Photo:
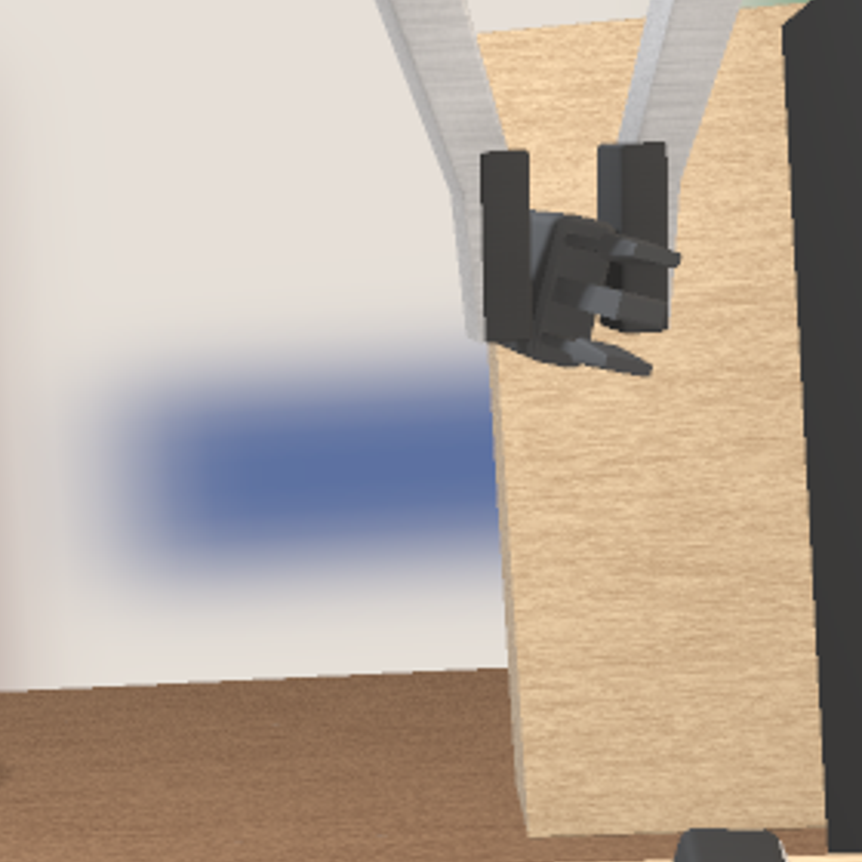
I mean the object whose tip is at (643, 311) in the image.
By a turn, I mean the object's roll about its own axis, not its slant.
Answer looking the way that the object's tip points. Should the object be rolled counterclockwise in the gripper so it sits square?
No
